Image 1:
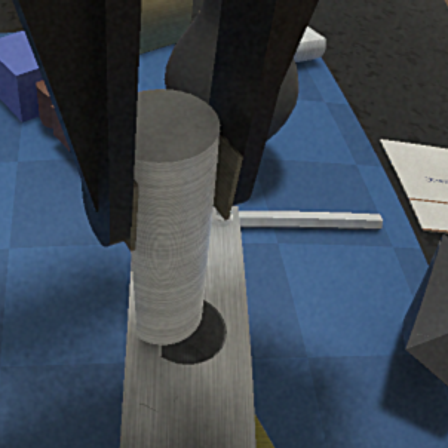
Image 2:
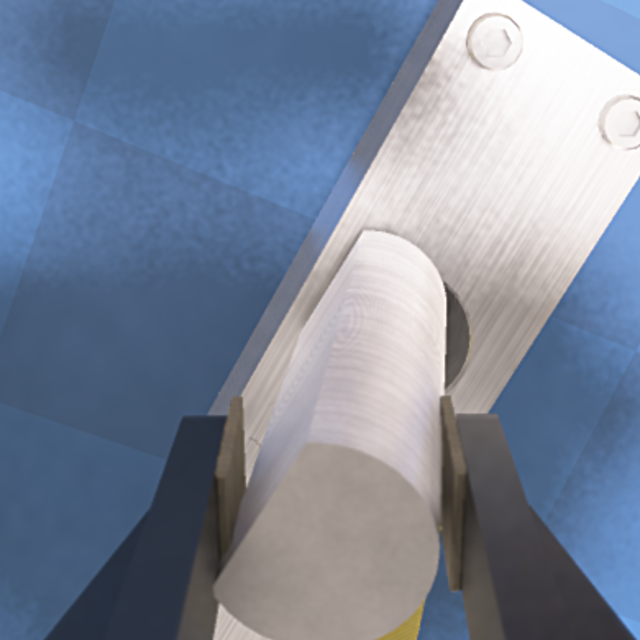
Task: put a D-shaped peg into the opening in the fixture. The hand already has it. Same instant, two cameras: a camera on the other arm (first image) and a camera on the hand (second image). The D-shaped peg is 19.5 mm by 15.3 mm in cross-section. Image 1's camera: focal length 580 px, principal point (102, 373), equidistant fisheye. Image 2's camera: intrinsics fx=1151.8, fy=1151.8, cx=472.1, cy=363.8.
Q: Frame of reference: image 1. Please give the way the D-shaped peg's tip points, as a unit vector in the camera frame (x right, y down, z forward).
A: [0.09, 0.44, 0.89]
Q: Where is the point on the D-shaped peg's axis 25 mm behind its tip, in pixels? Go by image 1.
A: (162, 245)
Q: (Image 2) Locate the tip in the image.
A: (369, 304)
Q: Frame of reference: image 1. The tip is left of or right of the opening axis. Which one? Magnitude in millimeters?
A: left, 6 mm
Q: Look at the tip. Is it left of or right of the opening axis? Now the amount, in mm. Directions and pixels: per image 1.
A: left, 6 mm
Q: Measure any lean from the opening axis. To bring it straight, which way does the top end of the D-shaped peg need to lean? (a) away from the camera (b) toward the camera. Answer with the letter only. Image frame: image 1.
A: a
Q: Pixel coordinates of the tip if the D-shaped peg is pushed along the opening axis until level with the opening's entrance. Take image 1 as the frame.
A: (161, 315)
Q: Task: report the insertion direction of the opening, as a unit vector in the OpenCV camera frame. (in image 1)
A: [0.01, 0.49, 0.87]
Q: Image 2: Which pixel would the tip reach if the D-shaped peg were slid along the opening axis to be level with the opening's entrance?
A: (369, 298)
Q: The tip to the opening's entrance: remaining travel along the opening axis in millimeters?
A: 2 mm
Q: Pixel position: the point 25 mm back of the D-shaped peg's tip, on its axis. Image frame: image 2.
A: (352, 384)
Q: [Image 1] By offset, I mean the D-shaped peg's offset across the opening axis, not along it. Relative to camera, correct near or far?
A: Near
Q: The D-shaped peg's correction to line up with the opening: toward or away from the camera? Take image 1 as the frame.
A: Toward
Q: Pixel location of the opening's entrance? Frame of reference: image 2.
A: (395, 341)
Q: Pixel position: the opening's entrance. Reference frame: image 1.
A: (185, 328)
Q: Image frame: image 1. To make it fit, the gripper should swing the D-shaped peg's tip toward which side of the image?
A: Left
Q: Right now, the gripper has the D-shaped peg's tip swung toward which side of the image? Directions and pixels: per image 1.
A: Right
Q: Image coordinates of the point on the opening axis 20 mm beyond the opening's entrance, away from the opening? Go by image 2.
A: (403, 402)
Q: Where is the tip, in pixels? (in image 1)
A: (162, 309)
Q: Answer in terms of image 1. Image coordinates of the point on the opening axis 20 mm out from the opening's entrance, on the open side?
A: (195, 276)
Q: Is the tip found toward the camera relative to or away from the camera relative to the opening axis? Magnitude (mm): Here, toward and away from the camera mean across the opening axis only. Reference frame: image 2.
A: toward, 6 mm
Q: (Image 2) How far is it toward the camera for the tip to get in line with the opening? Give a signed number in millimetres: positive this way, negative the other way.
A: -6
